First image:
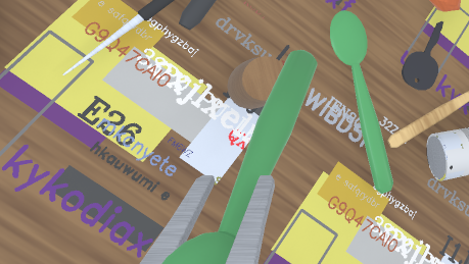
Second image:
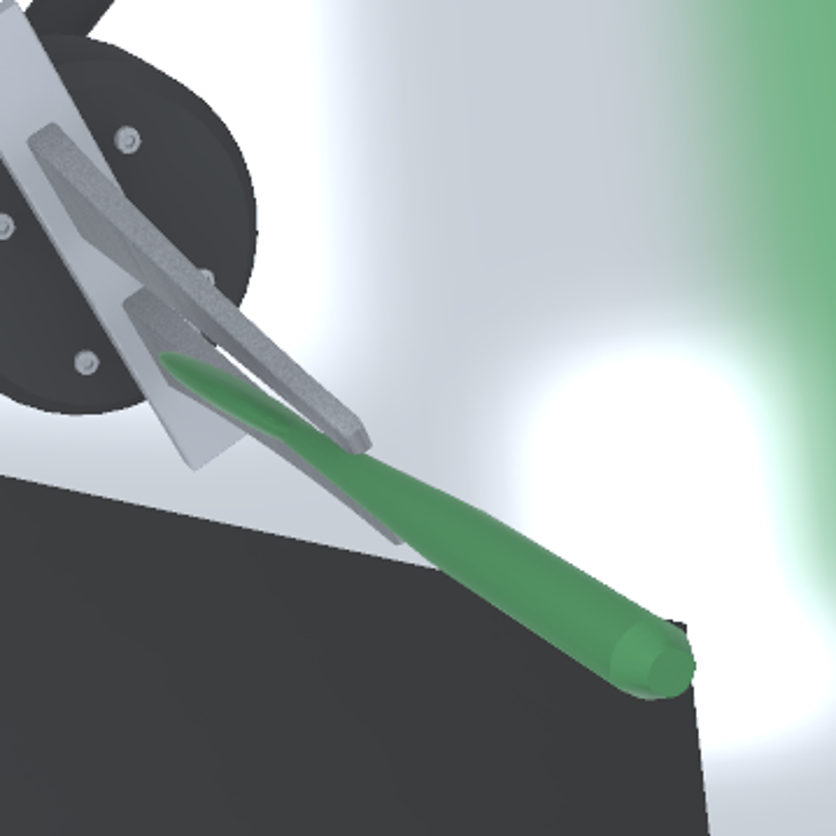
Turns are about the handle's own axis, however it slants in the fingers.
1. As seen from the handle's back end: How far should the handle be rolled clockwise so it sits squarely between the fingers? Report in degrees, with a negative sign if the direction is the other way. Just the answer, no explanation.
-30

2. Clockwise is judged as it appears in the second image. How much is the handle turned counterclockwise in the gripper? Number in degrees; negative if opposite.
30

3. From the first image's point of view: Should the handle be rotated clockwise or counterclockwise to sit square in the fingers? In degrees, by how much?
Counterclockwise, 30 degrees
